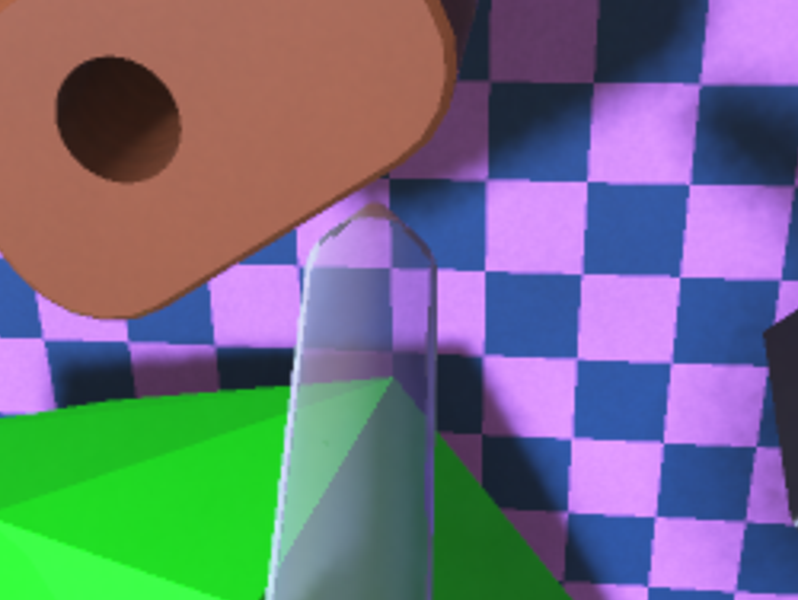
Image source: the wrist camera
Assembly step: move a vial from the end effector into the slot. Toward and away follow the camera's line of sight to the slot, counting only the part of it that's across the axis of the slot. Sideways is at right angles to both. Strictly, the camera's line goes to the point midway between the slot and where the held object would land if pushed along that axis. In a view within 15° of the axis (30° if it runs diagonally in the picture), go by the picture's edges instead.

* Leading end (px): (375, 216)
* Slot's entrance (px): (118, 121)
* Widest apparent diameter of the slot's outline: 135 px
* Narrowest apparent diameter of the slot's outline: 116 px
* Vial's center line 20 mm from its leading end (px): (365, 354)
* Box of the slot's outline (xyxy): [55, 56, 181, 182]
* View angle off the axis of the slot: 28°
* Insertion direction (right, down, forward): [0.18, -0.67, 0.72]
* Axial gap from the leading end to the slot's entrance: 10.9 mm
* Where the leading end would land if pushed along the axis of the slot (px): (392, 160)
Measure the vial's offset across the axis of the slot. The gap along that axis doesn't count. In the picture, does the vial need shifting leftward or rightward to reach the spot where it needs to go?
It needs shifting leftward.
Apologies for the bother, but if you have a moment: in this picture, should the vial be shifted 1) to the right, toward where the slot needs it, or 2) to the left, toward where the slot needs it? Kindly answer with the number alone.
2
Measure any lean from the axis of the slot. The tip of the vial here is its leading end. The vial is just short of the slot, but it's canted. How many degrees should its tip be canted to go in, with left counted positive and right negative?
-7°
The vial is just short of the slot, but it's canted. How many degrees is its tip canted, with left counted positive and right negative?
+7°
